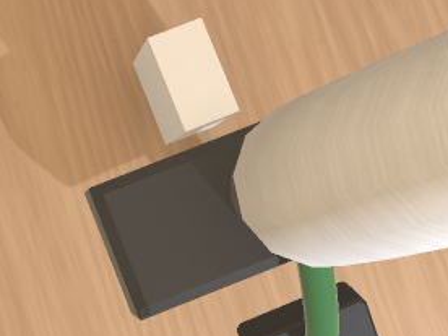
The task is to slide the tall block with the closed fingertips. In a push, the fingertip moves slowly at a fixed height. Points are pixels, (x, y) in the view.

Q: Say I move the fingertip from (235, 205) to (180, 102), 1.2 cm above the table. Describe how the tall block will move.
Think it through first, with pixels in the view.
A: In the view, it goes mostly up.
The center of mass is at (182, 85). Projected to the push's height, it's at (175, 92).
The push's line passes through the center of mass.
Pushing up, through the center of mass, slides it with almost no turn.
Answer: It slides along with almost no turn.
